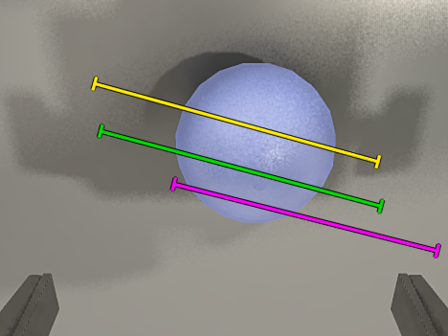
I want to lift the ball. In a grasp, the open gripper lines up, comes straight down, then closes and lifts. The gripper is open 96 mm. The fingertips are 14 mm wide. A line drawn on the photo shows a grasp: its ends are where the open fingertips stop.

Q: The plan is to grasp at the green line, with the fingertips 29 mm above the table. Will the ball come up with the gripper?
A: Yes.
